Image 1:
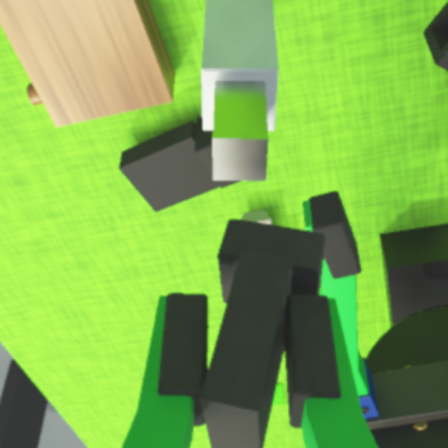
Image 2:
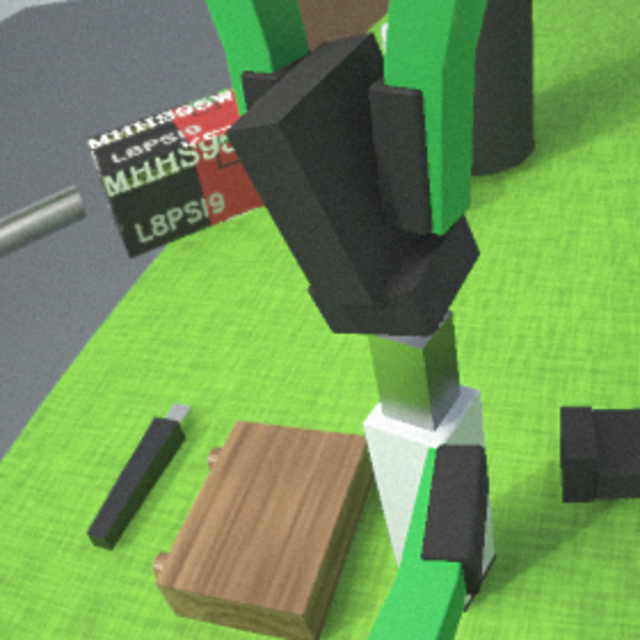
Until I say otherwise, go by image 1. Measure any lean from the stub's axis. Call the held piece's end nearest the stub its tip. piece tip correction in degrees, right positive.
-14

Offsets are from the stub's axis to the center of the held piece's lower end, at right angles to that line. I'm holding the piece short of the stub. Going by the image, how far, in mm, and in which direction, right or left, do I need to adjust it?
8 mm, left

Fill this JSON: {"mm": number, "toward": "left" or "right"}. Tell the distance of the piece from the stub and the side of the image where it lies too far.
{"mm": 8, "toward": "right"}

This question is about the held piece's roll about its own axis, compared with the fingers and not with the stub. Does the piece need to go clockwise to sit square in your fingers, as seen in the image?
Yes

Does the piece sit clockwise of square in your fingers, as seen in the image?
No

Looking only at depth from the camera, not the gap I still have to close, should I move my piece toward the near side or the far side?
Toward the near side.

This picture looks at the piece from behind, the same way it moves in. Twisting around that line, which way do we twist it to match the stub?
Clockwise.

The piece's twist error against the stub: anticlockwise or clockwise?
The twist error is anticlockwise.

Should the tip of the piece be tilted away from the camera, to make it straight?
Yes
